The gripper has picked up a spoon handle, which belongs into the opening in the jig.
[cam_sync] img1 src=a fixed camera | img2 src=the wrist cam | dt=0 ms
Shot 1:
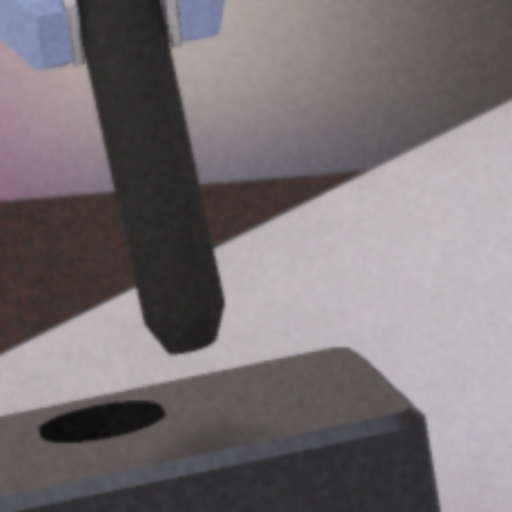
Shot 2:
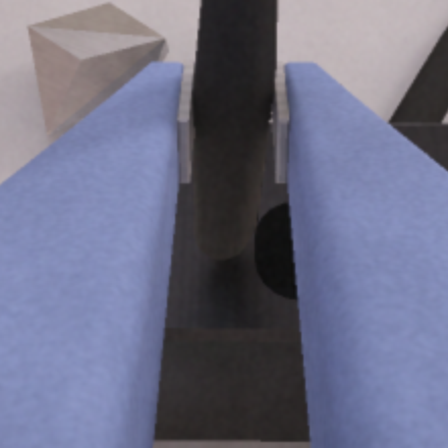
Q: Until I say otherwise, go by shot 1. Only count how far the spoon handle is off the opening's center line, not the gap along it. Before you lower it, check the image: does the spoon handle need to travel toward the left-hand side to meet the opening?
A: Yes
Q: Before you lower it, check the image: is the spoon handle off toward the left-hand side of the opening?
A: No
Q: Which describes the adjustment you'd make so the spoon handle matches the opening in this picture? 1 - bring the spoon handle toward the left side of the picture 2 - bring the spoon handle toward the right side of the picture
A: 1
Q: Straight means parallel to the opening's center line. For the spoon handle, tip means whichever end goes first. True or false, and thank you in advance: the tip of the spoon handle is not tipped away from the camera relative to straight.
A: True
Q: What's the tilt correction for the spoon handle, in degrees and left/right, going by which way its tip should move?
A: 2° left
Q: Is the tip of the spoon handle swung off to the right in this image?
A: Yes.
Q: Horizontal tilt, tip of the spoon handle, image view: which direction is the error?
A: Right
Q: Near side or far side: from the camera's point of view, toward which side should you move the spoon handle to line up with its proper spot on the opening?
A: Near side
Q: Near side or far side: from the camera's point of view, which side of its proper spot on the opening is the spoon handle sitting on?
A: Far side
